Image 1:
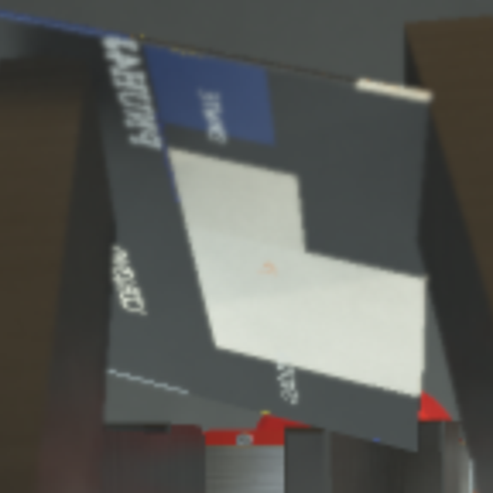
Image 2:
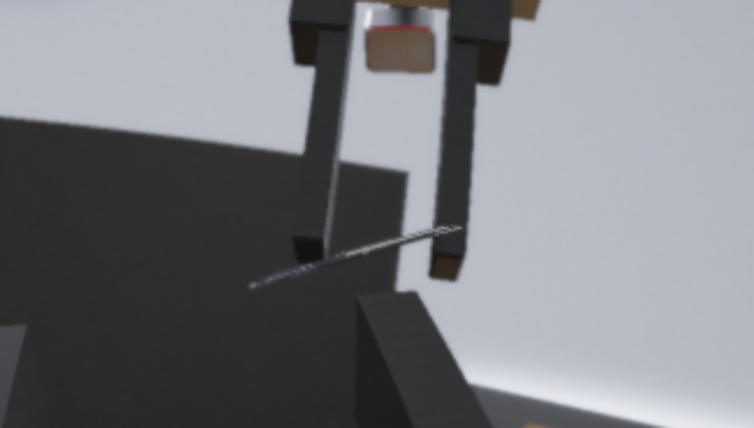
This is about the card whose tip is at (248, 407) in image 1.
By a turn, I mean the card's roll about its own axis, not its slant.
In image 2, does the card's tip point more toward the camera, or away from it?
toward
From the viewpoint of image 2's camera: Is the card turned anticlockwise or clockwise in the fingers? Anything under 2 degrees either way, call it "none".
anticlockwise
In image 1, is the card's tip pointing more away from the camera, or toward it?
away
